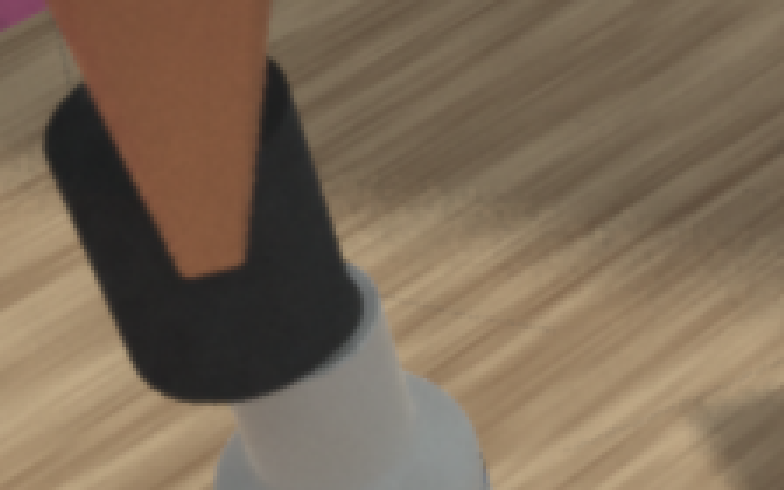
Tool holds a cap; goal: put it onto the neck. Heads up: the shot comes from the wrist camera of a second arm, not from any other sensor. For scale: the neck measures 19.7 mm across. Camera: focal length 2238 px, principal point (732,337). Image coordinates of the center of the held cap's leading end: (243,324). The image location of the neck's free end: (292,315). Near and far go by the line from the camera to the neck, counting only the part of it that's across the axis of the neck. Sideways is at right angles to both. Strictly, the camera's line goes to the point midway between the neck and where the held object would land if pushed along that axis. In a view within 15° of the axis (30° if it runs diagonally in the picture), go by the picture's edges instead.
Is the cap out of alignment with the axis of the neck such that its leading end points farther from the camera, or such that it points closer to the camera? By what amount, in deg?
4° closer
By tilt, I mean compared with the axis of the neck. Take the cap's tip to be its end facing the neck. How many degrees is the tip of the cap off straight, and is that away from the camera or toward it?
4°, toward the camera
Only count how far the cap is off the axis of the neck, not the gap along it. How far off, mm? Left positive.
5.3 mm
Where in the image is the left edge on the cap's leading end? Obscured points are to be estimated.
(131,362)
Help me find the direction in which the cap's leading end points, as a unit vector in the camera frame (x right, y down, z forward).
[0.11, 0.71, 0.69]
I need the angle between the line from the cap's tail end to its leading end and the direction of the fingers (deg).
7
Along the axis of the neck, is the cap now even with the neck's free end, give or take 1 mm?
yes
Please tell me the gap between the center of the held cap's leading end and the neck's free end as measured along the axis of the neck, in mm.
1.0
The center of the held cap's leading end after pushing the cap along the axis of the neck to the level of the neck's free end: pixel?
(245,330)
